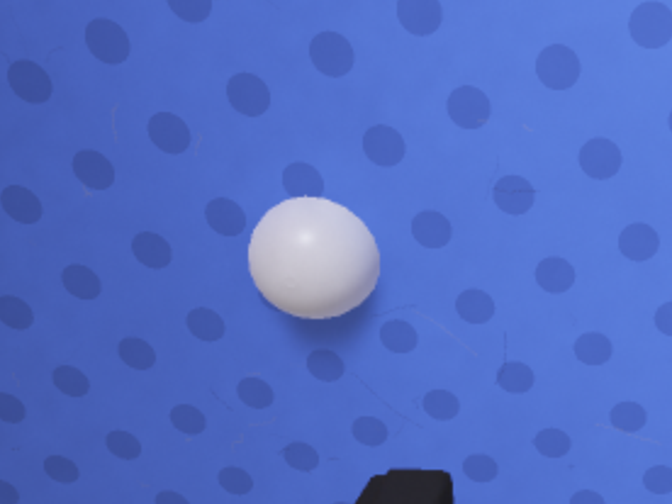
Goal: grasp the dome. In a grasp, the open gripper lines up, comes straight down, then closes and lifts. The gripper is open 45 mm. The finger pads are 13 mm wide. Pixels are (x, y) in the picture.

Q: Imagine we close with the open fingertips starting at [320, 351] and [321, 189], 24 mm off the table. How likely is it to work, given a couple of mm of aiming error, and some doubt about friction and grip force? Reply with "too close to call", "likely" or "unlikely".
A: unlikely
